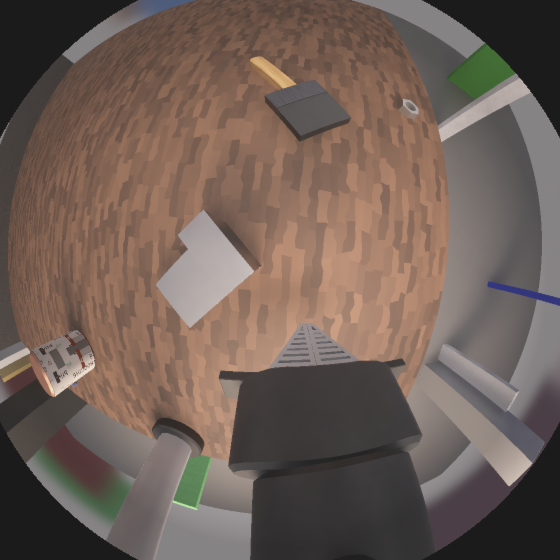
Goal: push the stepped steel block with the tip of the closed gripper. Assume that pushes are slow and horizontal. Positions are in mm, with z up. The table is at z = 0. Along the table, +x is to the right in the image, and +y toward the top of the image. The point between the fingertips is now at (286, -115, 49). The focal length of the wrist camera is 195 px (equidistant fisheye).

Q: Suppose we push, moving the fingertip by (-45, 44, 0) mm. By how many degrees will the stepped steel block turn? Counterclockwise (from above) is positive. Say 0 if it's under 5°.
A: 9

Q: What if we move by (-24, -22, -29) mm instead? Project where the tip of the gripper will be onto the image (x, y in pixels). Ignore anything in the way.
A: (274, 336)

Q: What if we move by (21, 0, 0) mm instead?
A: (333, 325)
